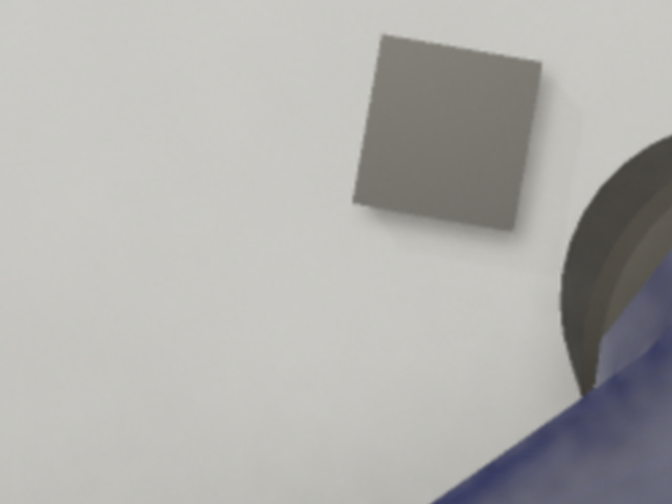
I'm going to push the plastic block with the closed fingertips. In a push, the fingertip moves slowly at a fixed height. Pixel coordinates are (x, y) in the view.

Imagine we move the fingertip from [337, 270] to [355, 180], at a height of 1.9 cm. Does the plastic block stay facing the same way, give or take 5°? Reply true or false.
false

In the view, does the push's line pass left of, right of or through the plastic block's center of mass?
Left of it

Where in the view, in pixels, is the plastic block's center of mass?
[448, 130]

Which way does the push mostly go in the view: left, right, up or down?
up
